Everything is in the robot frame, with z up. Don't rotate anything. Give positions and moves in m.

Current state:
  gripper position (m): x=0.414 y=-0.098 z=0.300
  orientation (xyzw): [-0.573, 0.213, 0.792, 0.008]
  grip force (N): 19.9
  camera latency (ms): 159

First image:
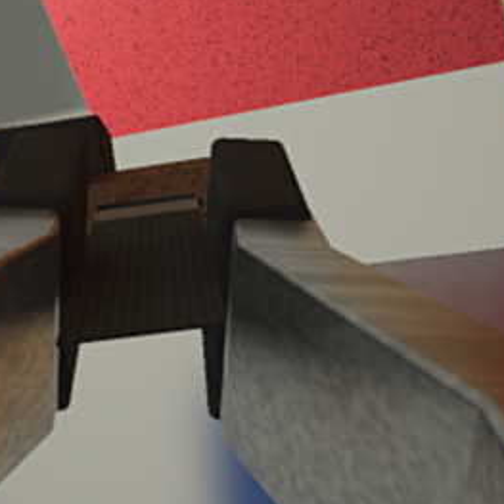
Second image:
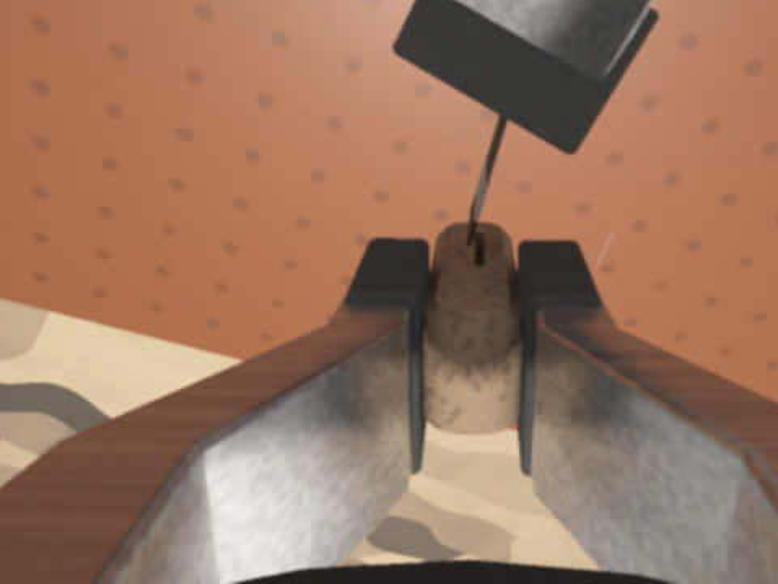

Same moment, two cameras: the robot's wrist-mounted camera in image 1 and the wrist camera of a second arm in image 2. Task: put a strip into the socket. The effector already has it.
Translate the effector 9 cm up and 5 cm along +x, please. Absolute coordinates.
x=0.464 y=-0.098 z=0.390
